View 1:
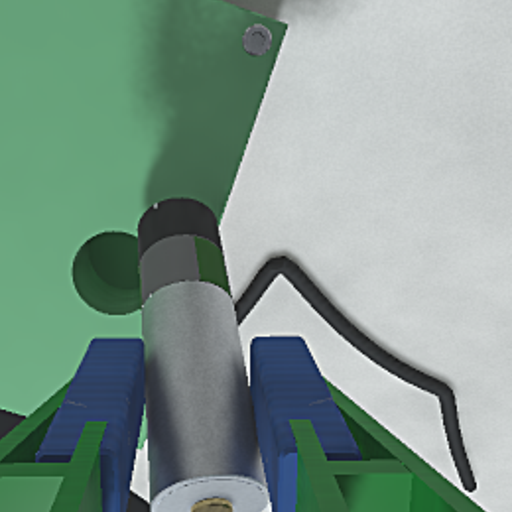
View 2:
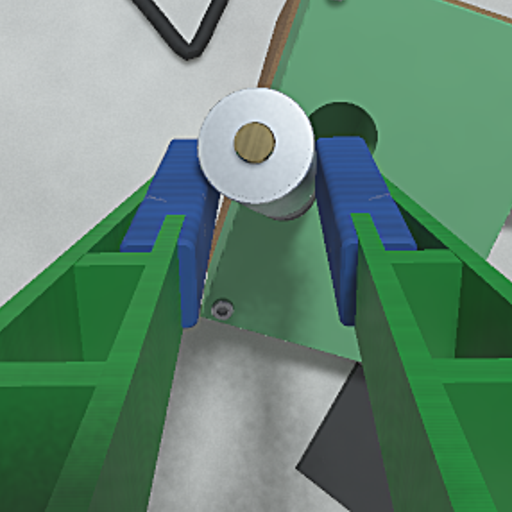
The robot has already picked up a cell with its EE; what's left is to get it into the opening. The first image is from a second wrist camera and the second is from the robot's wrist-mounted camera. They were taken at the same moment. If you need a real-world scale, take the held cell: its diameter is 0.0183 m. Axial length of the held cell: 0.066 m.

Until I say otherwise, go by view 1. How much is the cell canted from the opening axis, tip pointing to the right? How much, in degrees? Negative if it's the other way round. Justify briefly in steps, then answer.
Tip at [177, 228]
50 mm back along its center line: [200, 420]
If it were straight, that would be at [167, 286]
The difference has a component of 31.4 px to the right
At about 6.36 px/mm, that's 31.4 / 6.36 = 4.9 mm
Its back end leans asin(4.9 / 50) = 6° that way, so its tip points to the left
=> -6
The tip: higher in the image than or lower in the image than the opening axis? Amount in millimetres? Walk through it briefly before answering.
Tip at [177, 228], opening at [115, 273]
Gap along the axis ≈ 4.6 mm
Pushed straight in, it lands at [178, 225]
Its miss has a component of 48.4 px toward the top of the picture
Scale that way ≈ 4.15 px/mm
Offset = 48.4 / 4.15 = 11.7 mm
=> Higher, 11.7 mm
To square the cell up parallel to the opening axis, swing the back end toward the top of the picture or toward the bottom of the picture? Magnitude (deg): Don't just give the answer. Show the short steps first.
Tip at [177, 228]
50 mm back along its center line: [200, 420]
If it were straight, that would be at [167, 286]
The difference has a component of 150.1 px toward the bottom of the picture
At about 5.96 px/mm, that's 150.1 / 5.96 = 25.2 mm
Its back end leans asin(25.2 / 50) = 30° that way, so its tip points toward the top of the picture
=> Up, 30 degrees
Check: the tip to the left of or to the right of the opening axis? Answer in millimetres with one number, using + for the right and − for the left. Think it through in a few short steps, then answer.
Tip at [177, 228], opening at [115, 273]
Gap along the axis ≈ 4.6 mm
Pushed straight in, it lands at [178, 225]
Its miss has a component of 63.6 px to the right
Scale that way ≈ 4.23 px/mm
Offset = 63.6 / 4.23 = 15.0 mm
=> 15.0
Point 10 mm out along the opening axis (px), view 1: [109, 284]
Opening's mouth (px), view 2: [339, 138]
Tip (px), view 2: [283, 185]
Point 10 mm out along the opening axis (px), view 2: [344, 152]
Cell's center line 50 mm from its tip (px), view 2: [264, 158]
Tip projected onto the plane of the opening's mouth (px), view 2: [283, 178]
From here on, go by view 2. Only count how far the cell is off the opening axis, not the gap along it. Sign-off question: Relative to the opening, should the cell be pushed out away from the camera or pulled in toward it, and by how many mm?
In toward the camera, 8.2 mm
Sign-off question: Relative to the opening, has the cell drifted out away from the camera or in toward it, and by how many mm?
Out away from the camera, 8.2 mm
